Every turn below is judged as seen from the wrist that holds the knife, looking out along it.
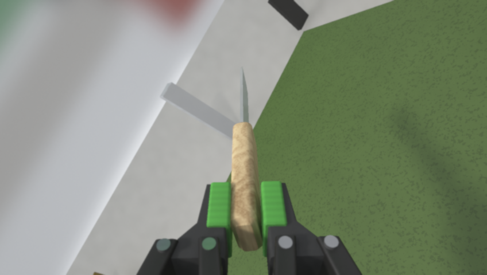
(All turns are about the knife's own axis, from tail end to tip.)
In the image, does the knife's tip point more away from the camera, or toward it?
away

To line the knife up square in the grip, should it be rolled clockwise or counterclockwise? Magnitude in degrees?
clockwise, 10°

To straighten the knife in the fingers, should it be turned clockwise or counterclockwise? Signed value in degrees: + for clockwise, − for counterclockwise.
+10
